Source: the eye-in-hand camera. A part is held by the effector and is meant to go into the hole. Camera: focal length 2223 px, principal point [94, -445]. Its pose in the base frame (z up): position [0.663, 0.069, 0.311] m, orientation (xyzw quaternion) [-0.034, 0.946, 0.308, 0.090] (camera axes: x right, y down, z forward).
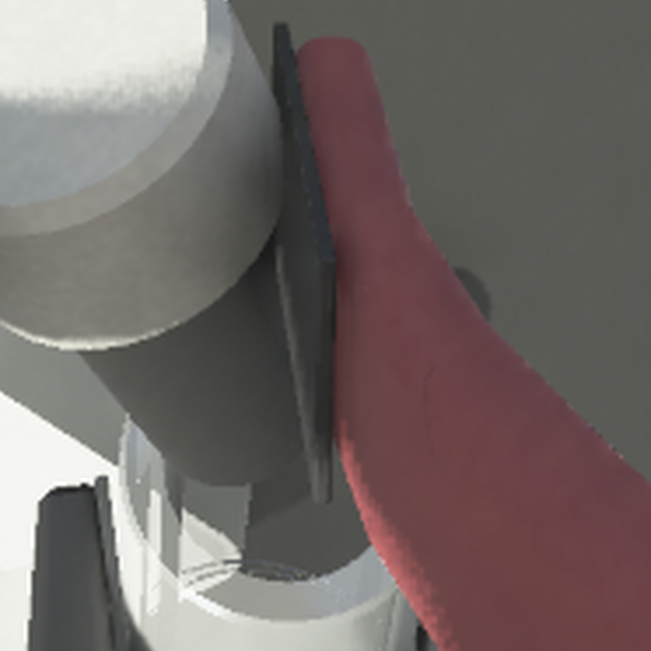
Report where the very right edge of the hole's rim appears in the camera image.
[396, 480]

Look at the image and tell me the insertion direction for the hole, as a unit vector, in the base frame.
[0.00, 1.00, -0.06]

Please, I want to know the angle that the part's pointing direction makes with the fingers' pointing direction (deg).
66

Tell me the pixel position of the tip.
[237, 394]

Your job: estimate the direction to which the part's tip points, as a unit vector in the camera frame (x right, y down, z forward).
[0.33, 0.73, 0.60]

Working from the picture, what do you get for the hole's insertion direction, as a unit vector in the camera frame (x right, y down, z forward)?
[0.00, 0.77, 0.64]

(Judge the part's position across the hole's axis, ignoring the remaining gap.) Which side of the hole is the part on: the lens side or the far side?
the far side

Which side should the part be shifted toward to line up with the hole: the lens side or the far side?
the lens side

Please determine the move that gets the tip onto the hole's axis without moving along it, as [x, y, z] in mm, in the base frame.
[-2.9, 0.0, 0.5]

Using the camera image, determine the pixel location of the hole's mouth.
[279, 465]

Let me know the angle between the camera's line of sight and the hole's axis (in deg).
28

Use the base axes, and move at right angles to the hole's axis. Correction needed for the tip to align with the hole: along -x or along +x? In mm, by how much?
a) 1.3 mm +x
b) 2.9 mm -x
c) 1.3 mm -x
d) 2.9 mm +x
b

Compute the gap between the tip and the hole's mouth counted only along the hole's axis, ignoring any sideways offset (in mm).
6.3

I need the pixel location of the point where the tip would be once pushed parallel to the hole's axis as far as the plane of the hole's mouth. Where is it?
[233, 449]

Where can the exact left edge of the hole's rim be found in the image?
[163, 451]
